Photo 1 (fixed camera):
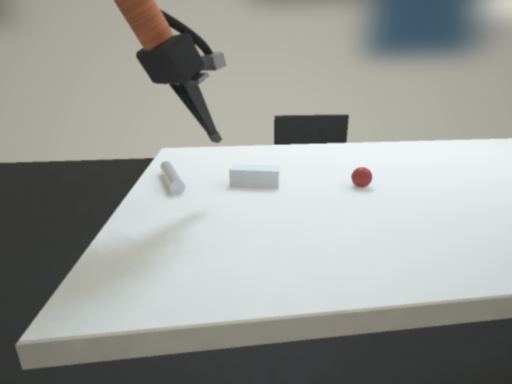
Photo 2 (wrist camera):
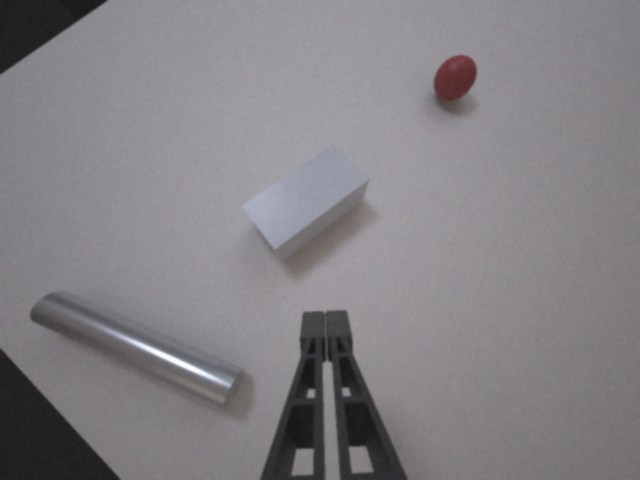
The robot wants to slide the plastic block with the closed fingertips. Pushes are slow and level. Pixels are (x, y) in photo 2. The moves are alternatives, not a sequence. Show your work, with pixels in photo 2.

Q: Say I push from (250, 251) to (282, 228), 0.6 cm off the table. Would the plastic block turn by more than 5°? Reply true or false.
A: Center of mass: (307, 202)
Looking along the push, its line passes 0.1 cm right of the center of mass.
That leaves almost no lever to turn it.
Answer: false

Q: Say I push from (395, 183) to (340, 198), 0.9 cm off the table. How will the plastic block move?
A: Center of mass: (307, 202)
The line of the push goes through the center of mass.
That leaves almost no lever to turn it.
Answer: It slides along with almost no turn.
